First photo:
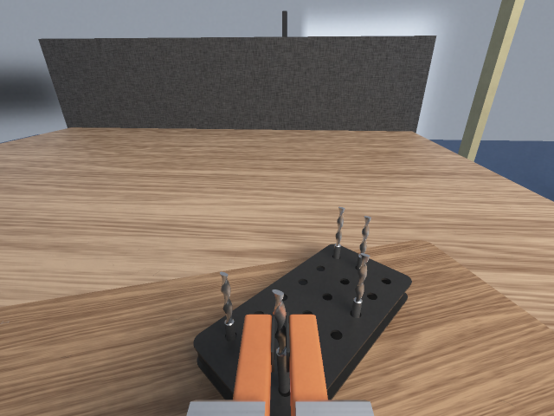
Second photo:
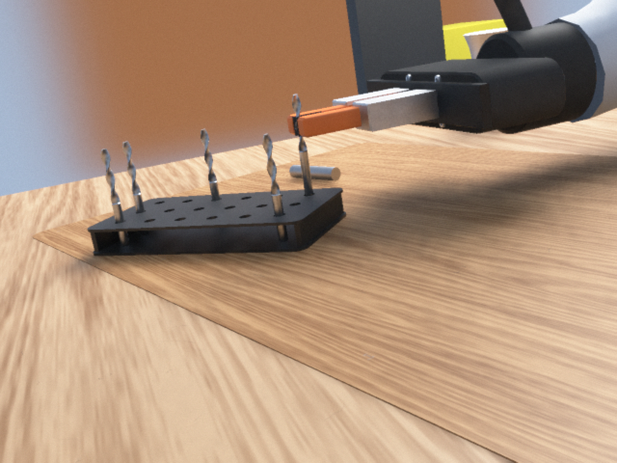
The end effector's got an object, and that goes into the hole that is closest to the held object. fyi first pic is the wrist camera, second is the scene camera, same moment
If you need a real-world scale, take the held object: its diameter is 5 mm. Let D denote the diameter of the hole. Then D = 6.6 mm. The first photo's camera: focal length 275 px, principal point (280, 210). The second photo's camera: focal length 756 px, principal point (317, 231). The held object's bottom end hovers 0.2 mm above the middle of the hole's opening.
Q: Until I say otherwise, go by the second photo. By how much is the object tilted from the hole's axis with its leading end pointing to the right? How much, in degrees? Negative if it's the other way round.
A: -0.8
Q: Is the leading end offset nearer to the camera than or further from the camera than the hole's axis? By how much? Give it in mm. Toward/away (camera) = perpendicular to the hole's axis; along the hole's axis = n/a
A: nearer, 0.5 mm
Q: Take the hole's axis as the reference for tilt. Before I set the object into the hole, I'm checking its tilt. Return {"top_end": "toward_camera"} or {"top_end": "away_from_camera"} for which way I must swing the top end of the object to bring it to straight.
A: {"top_end": "away_from_camera"}
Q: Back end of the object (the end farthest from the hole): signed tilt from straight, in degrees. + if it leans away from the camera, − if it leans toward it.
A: -2.7°
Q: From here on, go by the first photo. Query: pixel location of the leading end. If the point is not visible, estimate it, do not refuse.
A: (284, 388)
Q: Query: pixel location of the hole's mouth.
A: (285, 389)
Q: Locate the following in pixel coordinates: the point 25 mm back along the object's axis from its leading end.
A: (282, 351)
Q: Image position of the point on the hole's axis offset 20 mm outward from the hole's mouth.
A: (285, 360)
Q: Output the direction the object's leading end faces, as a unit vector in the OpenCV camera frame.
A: [0.05, 0.90, 0.44]
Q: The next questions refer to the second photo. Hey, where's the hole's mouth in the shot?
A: (309, 194)
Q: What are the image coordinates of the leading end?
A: (309, 194)
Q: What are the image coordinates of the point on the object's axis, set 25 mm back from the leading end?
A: (303, 151)
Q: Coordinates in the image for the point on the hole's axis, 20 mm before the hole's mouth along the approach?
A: (304, 160)
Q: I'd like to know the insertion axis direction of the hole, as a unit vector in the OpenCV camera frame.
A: [0.15, 0.95, 0.27]
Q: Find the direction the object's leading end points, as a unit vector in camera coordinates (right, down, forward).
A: [0.13, 0.94, 0.31]
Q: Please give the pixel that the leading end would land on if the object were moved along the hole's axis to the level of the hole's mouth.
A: (309, 194)
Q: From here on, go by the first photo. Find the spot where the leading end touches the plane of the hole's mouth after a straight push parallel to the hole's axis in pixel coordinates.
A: (284, 388)
